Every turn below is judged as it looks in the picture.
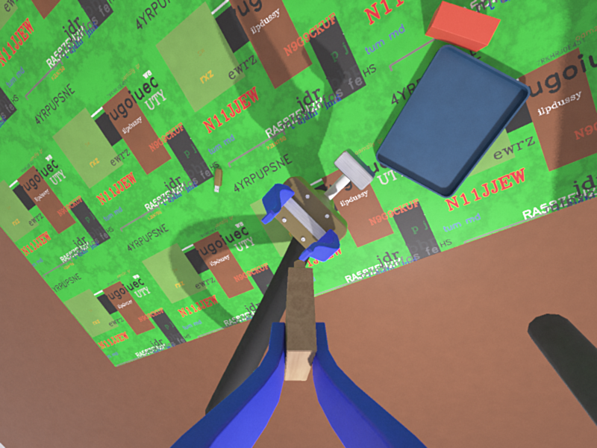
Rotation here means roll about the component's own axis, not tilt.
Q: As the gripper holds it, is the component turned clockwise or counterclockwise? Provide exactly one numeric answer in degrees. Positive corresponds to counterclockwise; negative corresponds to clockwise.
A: -3
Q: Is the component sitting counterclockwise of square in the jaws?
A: No
